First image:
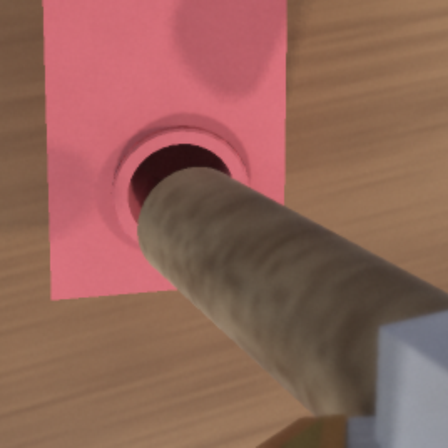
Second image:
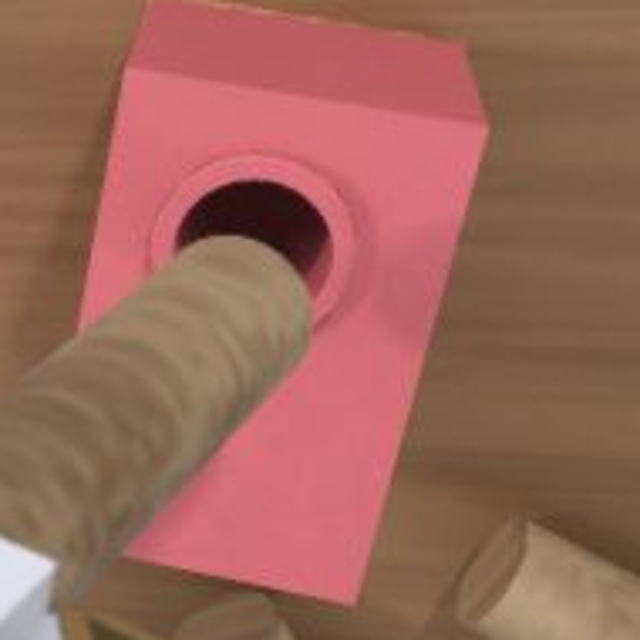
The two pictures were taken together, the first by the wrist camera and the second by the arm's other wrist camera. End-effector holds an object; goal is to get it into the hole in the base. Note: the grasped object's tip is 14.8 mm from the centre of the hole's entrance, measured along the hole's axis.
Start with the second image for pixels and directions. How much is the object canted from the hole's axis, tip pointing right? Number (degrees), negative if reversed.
18
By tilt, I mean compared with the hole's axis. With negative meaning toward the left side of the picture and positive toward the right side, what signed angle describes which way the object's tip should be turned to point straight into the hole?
-18°
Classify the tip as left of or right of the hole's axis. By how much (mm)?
Left, 1 mm
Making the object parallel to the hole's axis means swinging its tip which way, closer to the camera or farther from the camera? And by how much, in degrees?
Farther, 1 degree
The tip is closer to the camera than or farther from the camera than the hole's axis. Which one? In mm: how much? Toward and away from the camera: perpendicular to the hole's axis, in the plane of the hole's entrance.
Farther, 1 mm
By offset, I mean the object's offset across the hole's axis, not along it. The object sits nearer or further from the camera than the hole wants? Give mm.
Further, 1 mm.
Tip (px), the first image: [193, 222]
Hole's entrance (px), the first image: [181, 193]
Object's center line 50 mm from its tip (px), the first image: [399, 368]
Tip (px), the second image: [233, 313]
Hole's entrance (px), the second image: [252, 254]
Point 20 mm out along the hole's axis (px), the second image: [245, 329]
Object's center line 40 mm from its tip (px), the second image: [41, 491]
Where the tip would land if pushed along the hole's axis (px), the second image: [239, 259]
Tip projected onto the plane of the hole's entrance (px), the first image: [189, 188]
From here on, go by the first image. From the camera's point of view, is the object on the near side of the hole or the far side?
The near side.
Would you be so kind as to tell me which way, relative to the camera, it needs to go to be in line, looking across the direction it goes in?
Away from the camera
